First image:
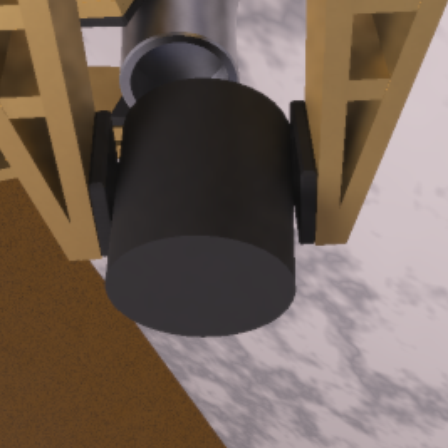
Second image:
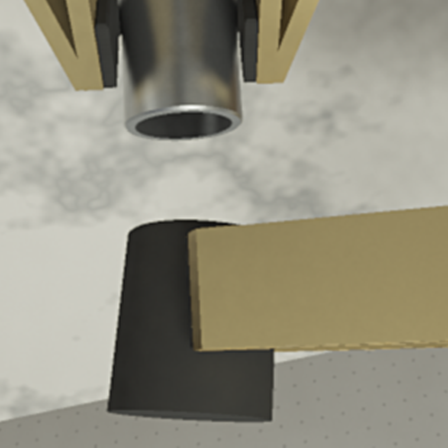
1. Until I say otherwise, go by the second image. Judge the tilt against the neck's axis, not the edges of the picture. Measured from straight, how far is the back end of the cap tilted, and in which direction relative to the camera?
6°, toward the camera
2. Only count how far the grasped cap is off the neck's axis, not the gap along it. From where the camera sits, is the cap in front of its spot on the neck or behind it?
behind
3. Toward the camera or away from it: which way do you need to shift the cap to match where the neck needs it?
Toward
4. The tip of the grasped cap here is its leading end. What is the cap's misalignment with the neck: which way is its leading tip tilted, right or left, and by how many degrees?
Right, 7 degrees
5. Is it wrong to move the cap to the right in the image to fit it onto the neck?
Yes
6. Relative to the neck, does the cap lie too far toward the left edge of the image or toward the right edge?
It lies too far toward the right edge.
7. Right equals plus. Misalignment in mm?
2 mm
